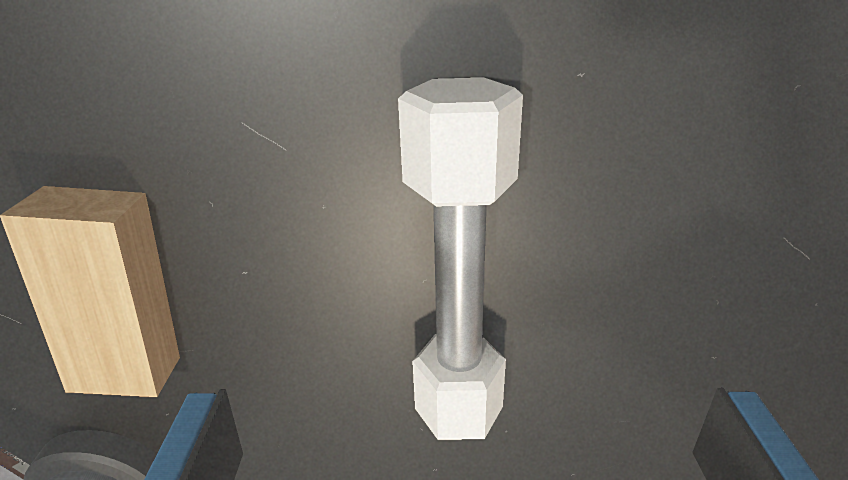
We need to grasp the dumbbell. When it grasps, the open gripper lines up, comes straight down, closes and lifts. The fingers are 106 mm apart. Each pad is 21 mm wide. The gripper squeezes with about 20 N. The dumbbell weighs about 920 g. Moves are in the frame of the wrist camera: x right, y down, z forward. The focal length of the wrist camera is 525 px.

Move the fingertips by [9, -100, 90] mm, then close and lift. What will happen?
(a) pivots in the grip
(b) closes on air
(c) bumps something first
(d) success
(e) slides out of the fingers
e

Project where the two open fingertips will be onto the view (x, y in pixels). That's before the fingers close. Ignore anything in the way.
[339, 92] and [605, 91]
